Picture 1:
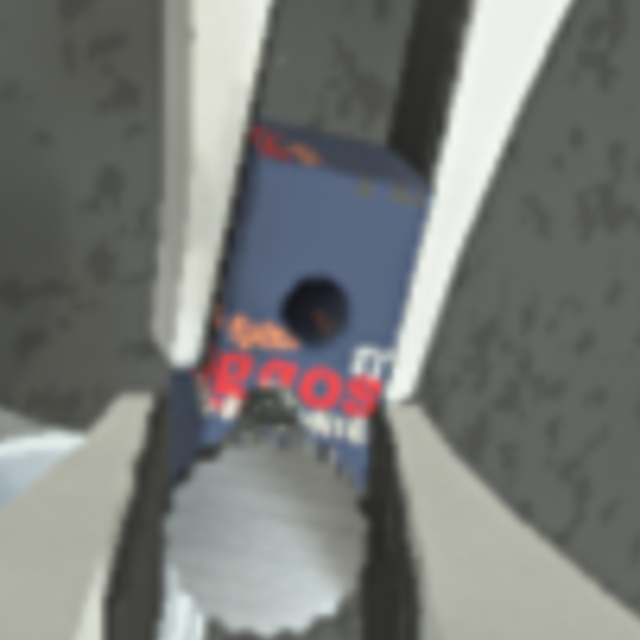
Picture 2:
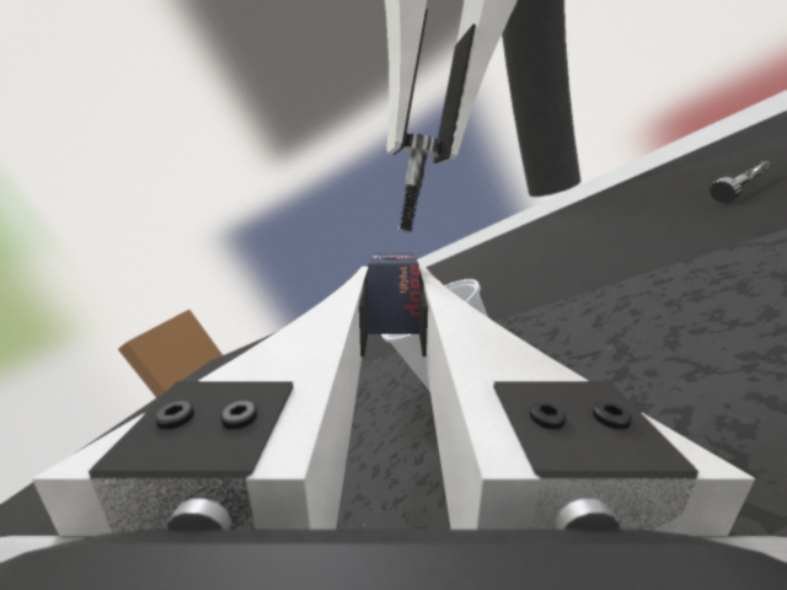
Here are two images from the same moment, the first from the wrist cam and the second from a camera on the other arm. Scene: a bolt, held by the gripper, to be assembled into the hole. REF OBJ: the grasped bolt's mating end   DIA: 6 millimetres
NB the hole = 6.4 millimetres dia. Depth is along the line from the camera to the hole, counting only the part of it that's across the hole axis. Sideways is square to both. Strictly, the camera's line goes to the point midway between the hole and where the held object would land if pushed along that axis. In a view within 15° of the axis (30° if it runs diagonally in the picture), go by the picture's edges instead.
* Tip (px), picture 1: (270,414)
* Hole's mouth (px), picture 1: (316,311)
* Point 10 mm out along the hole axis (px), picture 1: (337,343)
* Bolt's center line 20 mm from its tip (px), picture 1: (267,490)
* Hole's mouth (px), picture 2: (394,258)
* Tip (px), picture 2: (405,231)
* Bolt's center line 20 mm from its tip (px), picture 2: (415,172)
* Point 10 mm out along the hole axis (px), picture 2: (394,228)
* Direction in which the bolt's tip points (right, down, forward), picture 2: [-0.17, 0.96, 0.21]
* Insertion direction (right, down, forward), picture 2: [0.00, 0.98, 0.21]
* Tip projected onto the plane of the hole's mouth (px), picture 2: (405,256)
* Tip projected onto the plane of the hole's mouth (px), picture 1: (254,382)

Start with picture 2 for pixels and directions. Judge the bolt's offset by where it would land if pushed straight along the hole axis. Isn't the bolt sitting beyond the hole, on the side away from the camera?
Yes

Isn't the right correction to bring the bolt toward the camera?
Yes

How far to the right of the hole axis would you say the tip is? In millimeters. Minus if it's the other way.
3.9

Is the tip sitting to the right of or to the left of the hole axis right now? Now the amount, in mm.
Right, 3.9 mm

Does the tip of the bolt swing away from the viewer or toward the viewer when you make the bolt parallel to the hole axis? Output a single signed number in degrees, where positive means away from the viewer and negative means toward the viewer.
0

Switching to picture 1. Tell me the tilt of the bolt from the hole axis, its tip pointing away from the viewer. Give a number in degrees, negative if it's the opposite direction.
7

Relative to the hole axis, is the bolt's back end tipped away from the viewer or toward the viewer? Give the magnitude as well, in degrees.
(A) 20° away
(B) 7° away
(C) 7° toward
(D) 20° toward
C
